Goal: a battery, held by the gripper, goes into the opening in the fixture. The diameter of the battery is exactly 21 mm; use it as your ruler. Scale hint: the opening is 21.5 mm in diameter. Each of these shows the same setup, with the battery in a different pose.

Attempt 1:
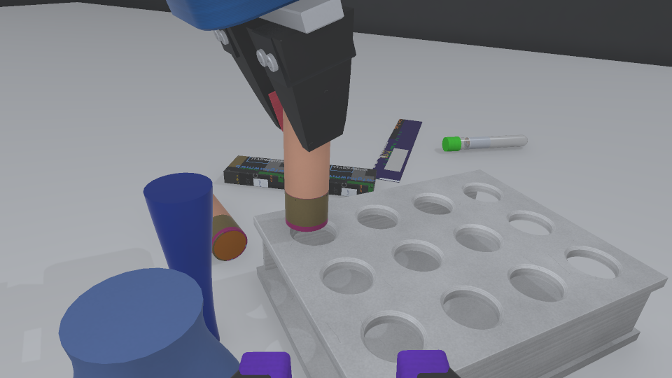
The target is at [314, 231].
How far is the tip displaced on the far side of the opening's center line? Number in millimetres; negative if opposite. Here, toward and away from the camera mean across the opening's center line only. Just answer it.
4.8
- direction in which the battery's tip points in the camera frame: [-0.04, 0.88, 0.47]

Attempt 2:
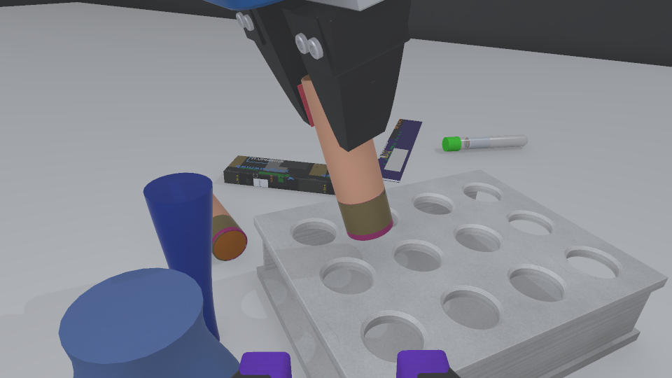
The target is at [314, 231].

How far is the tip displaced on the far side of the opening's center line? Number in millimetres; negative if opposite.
-15.2
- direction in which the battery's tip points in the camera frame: [0.26, 0.87, 0.41]

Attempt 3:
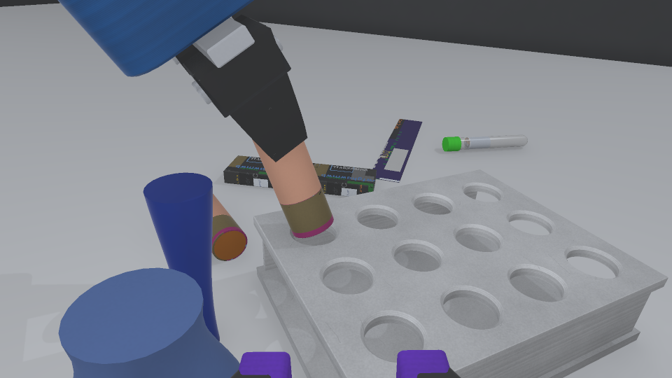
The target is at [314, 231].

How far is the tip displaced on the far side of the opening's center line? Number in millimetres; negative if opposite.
-1.7
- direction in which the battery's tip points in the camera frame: [0.32, 0.88, 0.36]

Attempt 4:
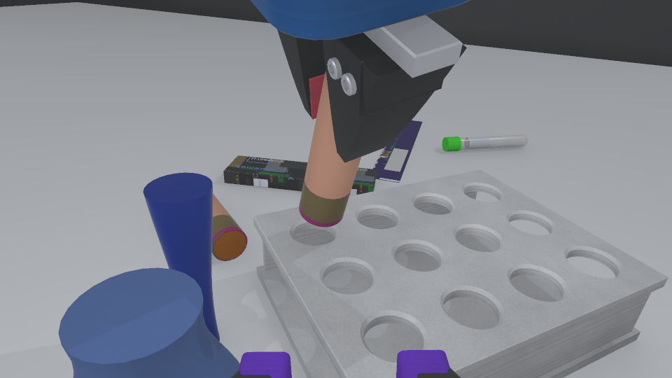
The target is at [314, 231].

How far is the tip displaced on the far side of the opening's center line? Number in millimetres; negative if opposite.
-4.8
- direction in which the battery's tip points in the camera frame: [-0.19, 0.71, 0.67]

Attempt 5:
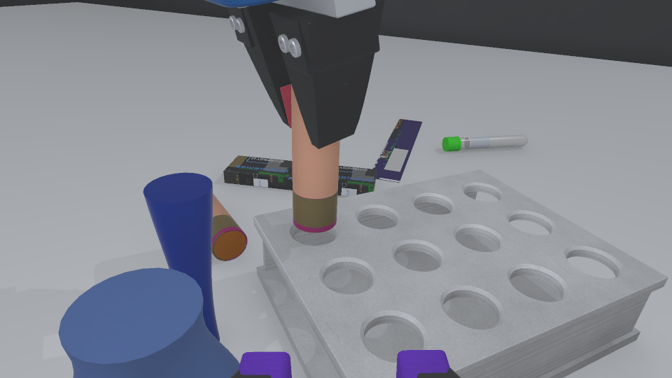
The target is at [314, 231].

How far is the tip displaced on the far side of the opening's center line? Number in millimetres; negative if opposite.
0.0
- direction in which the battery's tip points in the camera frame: [-0.04, 0.88, 0.47]

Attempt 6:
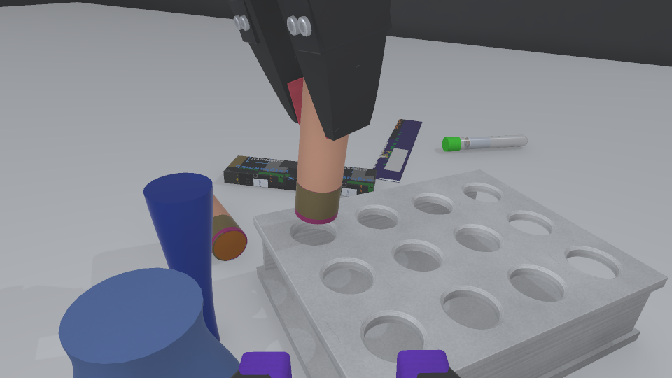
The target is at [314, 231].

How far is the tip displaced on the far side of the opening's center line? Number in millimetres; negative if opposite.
2.6
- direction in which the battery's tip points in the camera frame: [-0.11, 0.83, 0.55]
